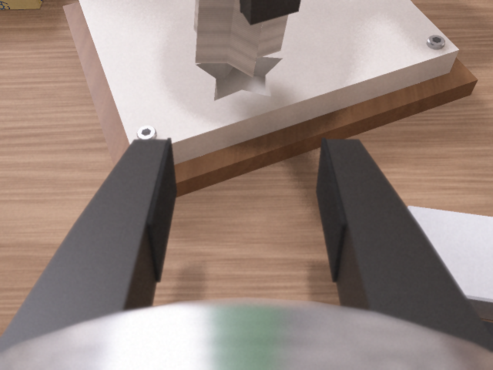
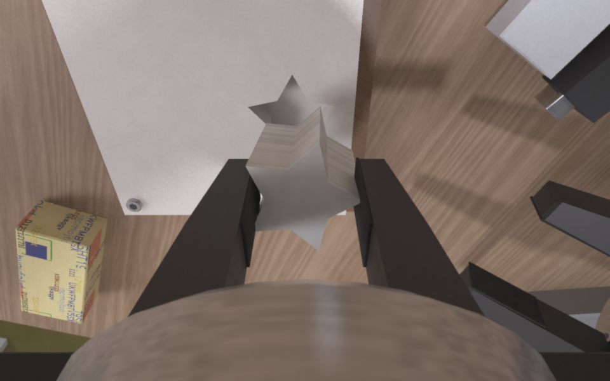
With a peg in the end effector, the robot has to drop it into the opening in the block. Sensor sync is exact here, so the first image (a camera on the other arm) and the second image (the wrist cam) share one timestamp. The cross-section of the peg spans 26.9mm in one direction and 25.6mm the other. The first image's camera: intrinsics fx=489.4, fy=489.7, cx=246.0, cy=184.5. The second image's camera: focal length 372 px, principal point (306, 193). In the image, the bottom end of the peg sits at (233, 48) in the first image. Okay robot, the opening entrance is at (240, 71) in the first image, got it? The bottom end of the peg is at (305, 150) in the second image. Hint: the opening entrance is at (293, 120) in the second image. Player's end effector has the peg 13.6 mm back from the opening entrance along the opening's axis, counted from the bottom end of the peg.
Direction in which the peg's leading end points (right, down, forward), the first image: [-0.13, 0.64, 0.76]
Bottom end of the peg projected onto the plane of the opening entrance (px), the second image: (305, 129)
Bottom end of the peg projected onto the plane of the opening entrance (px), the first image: (235, 82)
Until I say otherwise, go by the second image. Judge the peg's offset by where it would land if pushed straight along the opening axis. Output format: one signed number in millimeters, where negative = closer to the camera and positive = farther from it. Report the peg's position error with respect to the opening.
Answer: 3.0
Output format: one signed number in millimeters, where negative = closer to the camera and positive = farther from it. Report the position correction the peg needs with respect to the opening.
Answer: -3.0
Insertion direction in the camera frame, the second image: [0.00, -0.60, 0.80]
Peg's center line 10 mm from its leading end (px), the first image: (237, 17)
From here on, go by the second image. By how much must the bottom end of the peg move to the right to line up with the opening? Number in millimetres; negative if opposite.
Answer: -4.2
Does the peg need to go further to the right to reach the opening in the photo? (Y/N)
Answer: N
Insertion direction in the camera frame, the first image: [0.03, 0.56, 0.83]
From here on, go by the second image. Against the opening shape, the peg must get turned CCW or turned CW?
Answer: CCW
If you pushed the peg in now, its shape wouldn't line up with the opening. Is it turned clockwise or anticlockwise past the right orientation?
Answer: It's turned clockwise past it.
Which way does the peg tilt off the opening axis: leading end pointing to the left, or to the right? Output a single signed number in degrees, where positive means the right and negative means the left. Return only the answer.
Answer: 2.6
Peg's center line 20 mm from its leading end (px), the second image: (302, 177)
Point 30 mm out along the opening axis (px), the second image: (290, 171)
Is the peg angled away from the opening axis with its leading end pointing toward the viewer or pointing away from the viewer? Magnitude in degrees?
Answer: 10.5° away
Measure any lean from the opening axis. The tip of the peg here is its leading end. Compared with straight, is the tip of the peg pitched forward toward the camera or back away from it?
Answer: The tip is pitched back away from the camera.
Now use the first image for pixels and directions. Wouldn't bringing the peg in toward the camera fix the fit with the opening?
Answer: No
